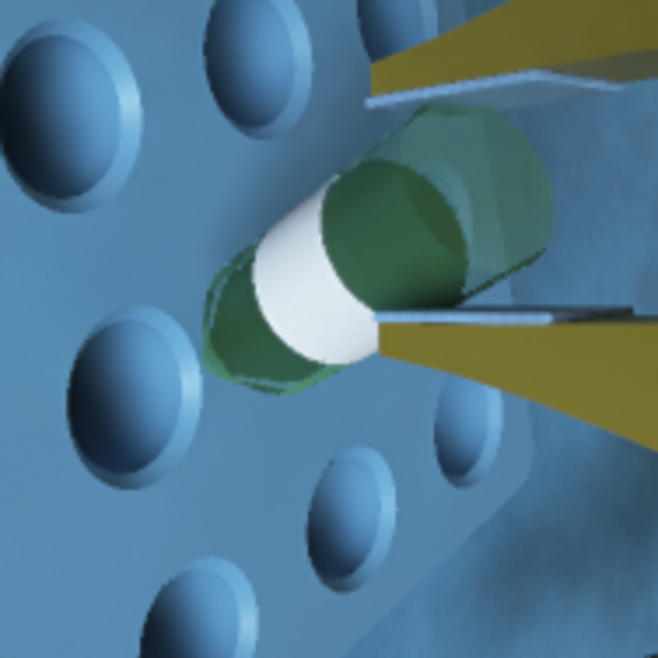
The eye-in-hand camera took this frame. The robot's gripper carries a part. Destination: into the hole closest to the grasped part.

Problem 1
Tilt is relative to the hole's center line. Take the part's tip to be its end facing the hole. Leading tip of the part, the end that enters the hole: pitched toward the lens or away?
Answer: Away

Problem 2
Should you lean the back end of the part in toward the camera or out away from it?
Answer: away

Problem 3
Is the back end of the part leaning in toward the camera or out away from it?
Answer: toward

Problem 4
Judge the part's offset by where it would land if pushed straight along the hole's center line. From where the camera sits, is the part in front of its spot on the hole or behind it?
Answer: behind

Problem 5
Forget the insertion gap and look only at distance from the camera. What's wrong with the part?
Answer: Too far from the camera.

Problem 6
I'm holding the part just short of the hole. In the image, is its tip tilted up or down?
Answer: Down

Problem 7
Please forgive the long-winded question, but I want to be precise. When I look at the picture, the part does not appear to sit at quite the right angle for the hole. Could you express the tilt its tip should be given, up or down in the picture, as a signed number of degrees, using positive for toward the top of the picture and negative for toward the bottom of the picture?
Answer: +17.9°

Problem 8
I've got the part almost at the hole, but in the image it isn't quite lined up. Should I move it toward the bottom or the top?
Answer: bottom

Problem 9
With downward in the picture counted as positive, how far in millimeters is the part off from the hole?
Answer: -6.4 mm

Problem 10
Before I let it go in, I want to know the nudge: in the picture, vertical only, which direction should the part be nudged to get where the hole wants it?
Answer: Down
